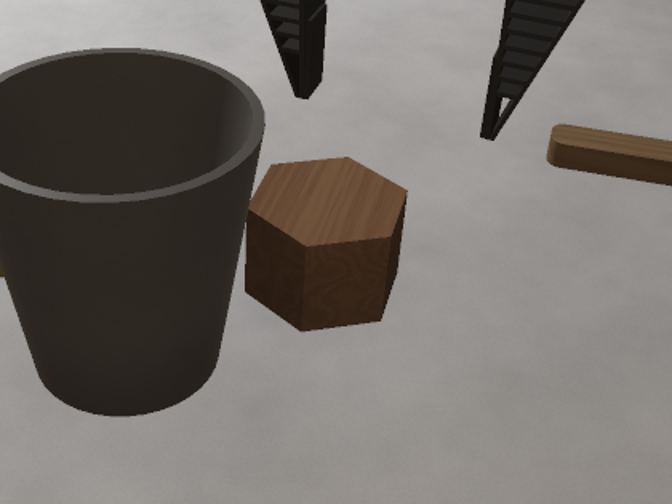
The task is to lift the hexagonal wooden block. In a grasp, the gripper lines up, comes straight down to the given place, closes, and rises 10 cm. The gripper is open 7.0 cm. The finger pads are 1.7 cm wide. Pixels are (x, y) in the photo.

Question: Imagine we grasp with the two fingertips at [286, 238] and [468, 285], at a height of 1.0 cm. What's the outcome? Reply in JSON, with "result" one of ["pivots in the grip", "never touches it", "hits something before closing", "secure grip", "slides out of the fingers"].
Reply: {"result": "hits something before closing"}
